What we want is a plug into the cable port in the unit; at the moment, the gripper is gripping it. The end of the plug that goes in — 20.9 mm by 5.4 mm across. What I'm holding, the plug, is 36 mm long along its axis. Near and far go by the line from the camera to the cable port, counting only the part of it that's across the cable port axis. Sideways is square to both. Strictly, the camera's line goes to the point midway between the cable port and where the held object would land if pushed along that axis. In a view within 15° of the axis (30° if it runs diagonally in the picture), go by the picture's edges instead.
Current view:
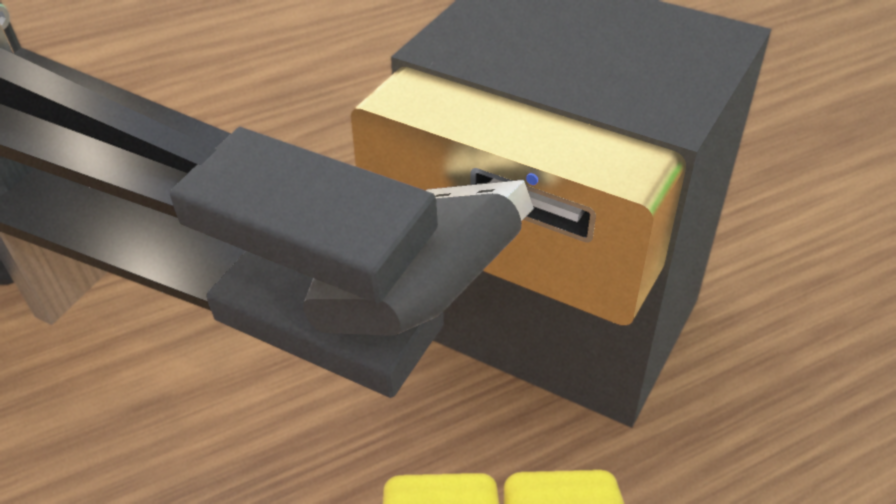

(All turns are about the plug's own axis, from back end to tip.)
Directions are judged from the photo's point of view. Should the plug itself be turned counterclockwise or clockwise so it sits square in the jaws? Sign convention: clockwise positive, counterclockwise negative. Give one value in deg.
28
